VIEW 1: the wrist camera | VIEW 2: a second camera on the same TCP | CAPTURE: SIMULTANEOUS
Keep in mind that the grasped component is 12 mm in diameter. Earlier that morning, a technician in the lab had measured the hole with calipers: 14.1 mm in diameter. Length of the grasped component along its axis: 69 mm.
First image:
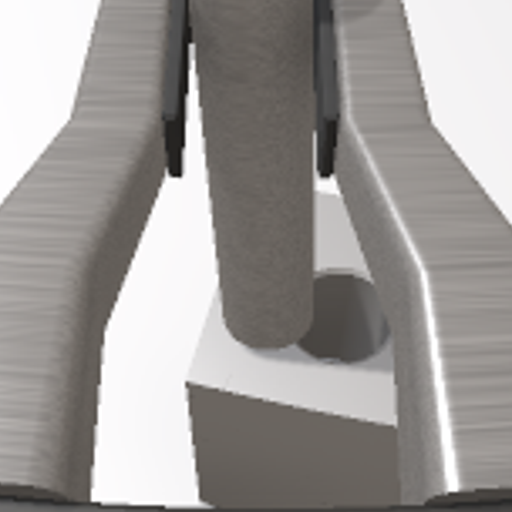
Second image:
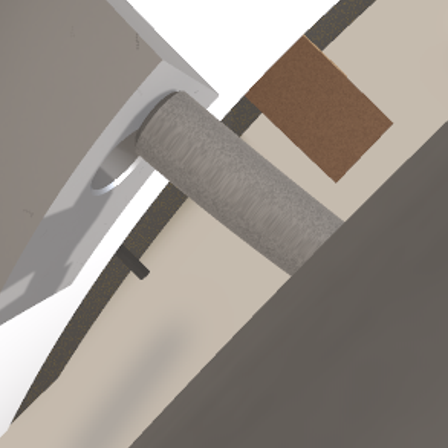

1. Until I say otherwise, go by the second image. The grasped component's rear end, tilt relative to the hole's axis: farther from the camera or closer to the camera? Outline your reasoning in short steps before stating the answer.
If it were straight, the grasped component would be seen about 71° from end-on
It's seen about 75° from end-on
Its rear end leans 75 - 71 = 4° farther from the camera, so its tip points closer to the camera
Final answer: Farther
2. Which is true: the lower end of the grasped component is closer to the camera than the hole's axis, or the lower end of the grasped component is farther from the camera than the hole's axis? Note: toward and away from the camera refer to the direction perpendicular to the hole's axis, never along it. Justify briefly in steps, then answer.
The second image: tip at (156, 118), hole at (124, 160)
The first image: tip at (268, 317), hole at (341, 314)
Let g be the gap along the axis, d the offset away from the second image's camera, and s the offset downward in the second image
s ≈ -8.3 mm
In the second image it looks -1.1 mm out along the axis: 0.95 g + 0.31 d + 0.02 s = -1.1
In the first image it looks -1.9 mm out along the axis: 0.48 g + 0.84 d - 0.26 s = -1.9
Solving: g = 0.7 mm, d = -5.2 mm
Final answer: Closer
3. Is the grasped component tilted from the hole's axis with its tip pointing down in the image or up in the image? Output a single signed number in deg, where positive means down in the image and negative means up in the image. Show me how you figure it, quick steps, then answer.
Tip at (156, 118)
30 mm back along its center line: (304, 238)
If it were straight, that would be at (295, 252)
The difference has a component of 17.5 px up in the image
At about 6.45 px/mm, that's 17.5 / 6.45 = 2.7 mm
Its rear end leans asin(2.7 / 30) = 5° that way, so its tip points down in the image
Final answer: 5
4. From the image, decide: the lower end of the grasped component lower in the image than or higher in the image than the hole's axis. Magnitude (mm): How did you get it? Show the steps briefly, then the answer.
Tip at (156, 118), hole at (124, 160)
Gap along the axis ≈ 0.7 mm
Pushed straight in, it lands at (153, 115)
Its miss has a component of 52.2 px up in the image
Scale that way ≈ 6.31 px/mm
Offset = 52.2 / 6.31 = 8.3 mm
Final answer: 8.3 mm higher
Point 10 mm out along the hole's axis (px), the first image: (347, 278)
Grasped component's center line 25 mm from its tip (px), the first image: (262, 198)
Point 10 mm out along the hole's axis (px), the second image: (165, 202)
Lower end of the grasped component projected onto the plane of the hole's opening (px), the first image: (268, 319)
